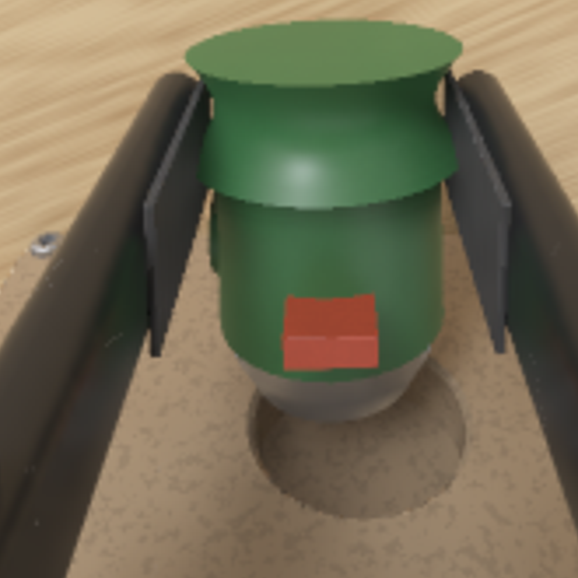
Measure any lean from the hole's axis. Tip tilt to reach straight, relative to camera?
6° away from the camera.
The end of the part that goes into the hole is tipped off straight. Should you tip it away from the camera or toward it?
away
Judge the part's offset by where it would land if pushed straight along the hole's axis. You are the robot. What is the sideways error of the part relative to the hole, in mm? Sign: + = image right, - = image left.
-4 mm
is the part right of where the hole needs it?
no
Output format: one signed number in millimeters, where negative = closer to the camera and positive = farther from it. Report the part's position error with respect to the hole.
6
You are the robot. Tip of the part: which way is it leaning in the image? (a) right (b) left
a
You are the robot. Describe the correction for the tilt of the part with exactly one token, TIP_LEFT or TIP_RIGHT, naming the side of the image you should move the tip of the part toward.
TIP_LEFT
